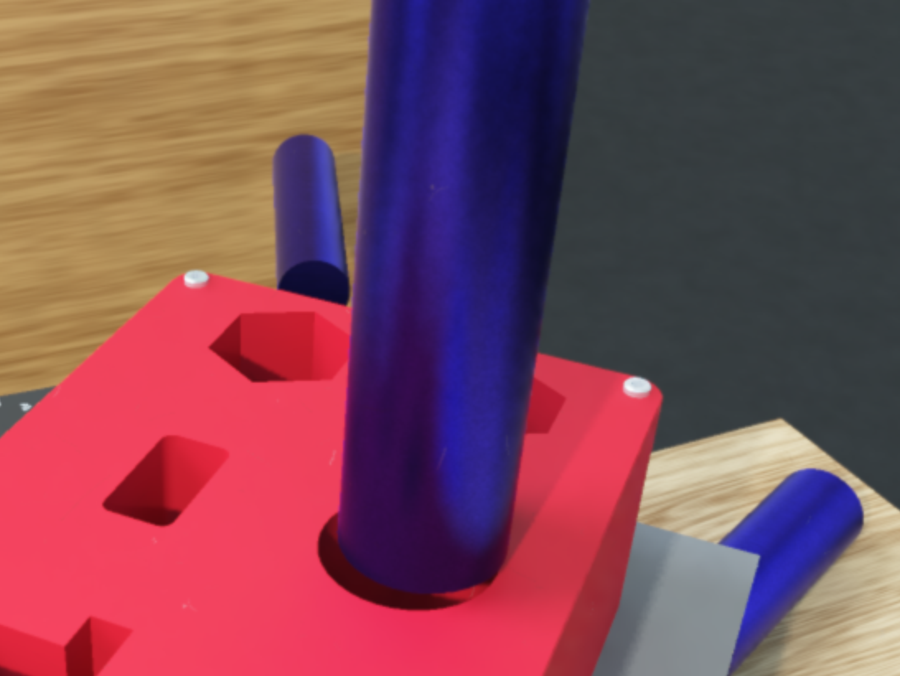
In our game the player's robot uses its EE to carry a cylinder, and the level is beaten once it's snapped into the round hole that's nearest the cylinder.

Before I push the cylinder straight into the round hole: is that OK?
No. Move the cylinder 2 mm left. Then push it straight in.
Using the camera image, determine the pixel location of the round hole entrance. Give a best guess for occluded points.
x=408, y=549
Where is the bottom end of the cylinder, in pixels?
x=422, y=538
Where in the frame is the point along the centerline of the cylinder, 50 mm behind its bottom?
x=449, y=282
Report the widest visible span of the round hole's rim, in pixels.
184 px
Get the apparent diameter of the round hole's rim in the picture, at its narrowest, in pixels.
114 px
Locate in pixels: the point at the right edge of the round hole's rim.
x=501, y=559
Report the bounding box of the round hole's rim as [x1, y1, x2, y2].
[317, 494, 500, 610]
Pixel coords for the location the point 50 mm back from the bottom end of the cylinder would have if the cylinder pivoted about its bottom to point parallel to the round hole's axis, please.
x=449, y=282
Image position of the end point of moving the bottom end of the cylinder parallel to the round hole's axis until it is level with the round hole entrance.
x=421, y=548
